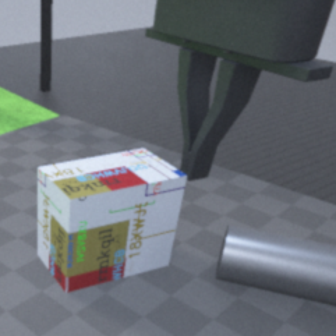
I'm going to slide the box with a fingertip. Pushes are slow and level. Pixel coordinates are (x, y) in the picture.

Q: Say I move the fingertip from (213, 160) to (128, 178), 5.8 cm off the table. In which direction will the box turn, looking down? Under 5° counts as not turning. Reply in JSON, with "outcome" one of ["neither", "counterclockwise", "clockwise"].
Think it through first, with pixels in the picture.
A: In the picture, it goes mostly left.
The center of mass is at (105, 218). Projected to the push's height, it's at (109, 182).
The push's line passes through the center of mass.
Pushing left, through the center of mass, slides it with almost no turn.
Answer: {"outcome": "neither"}
